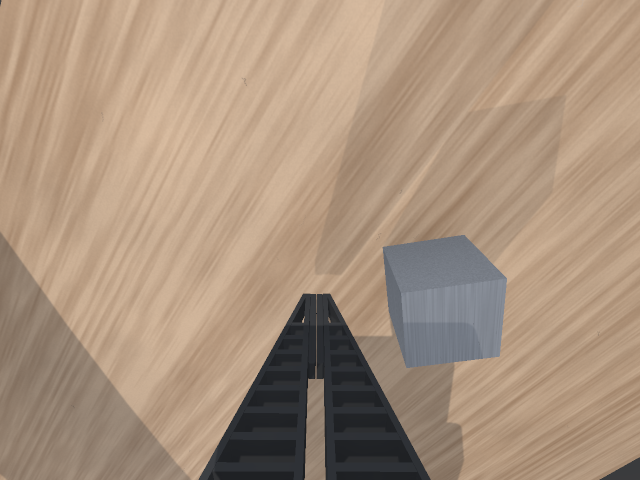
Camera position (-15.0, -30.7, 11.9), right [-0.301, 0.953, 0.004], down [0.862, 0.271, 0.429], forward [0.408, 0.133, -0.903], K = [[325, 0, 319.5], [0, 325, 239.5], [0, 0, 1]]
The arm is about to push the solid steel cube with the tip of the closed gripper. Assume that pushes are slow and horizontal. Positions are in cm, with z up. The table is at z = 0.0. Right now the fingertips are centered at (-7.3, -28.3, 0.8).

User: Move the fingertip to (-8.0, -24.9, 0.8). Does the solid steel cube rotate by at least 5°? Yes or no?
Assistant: Yes

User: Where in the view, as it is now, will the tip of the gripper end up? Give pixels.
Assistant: (400, 308)

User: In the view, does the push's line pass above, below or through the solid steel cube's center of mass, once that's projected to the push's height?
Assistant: Below it
